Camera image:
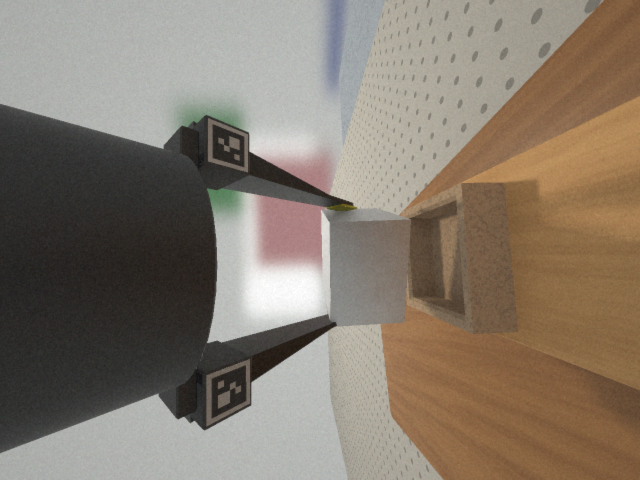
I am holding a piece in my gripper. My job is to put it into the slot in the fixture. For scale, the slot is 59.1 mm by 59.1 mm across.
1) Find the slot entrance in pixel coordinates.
(428, 257)
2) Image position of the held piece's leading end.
(388, 257)
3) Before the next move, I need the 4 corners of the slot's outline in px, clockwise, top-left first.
(405, 218), (453, 199), (462, 316), (410, 297)
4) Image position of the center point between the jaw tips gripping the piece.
(351, 258)
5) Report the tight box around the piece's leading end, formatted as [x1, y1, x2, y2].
[374, 208, 411, 322]
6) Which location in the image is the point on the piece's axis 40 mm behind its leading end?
(327, 260)
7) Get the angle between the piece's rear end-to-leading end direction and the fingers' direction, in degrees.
45°
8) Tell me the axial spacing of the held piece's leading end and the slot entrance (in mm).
23.2 mm
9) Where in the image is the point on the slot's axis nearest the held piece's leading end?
(392, 258)
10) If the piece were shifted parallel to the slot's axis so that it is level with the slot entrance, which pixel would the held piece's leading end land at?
(423, 256)
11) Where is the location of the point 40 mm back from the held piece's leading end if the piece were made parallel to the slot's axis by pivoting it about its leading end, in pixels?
(327, 259)
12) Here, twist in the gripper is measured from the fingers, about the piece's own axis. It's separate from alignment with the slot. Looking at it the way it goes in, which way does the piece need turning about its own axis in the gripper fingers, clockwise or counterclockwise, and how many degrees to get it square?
18° counterclockwise
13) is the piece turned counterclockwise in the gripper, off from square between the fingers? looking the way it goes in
no
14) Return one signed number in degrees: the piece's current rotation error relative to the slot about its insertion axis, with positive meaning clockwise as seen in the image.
18
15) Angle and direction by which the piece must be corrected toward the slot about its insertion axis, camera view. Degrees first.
18° counterclockwise
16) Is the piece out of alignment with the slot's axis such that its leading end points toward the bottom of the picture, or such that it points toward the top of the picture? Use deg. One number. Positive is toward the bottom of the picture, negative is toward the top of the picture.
-1
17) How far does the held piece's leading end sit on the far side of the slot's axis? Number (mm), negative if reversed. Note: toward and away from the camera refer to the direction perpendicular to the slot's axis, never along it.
5.8
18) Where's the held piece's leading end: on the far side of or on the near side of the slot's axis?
Far side
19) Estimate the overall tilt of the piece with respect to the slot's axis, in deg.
1°
